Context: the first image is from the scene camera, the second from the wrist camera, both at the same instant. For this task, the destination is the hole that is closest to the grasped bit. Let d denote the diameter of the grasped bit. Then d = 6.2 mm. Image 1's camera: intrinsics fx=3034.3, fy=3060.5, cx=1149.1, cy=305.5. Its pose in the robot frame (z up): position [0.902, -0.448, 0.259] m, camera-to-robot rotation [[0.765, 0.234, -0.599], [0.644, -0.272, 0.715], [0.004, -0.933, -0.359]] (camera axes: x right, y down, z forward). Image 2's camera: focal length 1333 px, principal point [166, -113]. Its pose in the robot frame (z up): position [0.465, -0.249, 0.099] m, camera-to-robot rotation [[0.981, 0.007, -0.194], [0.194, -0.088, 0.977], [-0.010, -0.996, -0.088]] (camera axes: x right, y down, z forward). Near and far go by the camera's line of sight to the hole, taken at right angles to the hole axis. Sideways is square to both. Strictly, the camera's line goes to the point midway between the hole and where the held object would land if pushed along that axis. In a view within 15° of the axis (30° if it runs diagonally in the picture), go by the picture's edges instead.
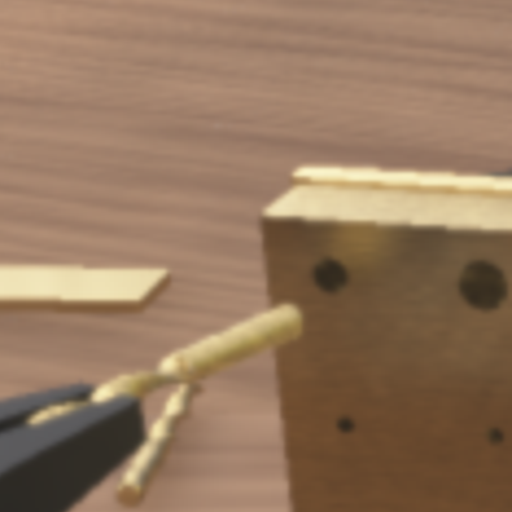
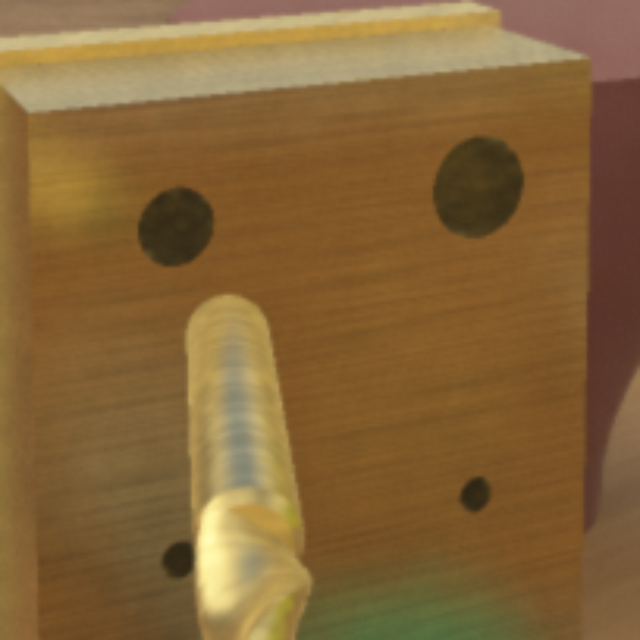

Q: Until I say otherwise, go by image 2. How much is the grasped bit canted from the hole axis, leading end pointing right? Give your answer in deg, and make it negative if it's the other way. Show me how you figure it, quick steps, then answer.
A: Leading end at [227, 331]
30 mm back along its center line: [252, 571]
If it were straight, that would be at [437, 548]
The difference has a component of 173.6 px left
At about 17.17 px/mm, that's 173.6 / 17.17 = 10.1 mm
Its tail end leans asin(10.1 / 30) = 20° that way, so its leading end points right
Answer: 20

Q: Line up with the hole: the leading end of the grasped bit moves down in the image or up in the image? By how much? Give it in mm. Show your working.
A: Leading end at [227, 331], hole at [176, 227]
Gap along the axis ≈ 14.5 mm
Pushed straight in, it lands at [163, 264]
Its miss has a component of 36.0 px down in the image
Scale that way ≈ 11.38 px/mm
Offset = 36.0 / 11.38 = 3.2 mm
Answer: 3.2 mm up

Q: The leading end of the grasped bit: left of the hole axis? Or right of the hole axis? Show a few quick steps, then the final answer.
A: Leading end at [227, 331], hole at [176, 227]
Gap along the axis ≈ 14.5 mm
Pushed straight in, it lands at [163, 264]
Its miss has a component of 13.2 px left
Scale that way ≈ 11.09 px/mm
Offset = 13.2 / 11.09 = 1.2 mm
Answer: Left

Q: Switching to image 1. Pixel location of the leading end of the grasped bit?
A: [292, 319]

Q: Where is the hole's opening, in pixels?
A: [330, 275]

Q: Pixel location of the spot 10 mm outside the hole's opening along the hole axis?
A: [307, 294]

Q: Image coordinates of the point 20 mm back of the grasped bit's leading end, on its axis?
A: [212, 355]

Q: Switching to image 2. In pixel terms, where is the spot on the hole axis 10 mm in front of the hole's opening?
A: [220, 267]

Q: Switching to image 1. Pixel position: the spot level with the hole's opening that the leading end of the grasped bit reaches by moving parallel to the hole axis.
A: [325, 291]
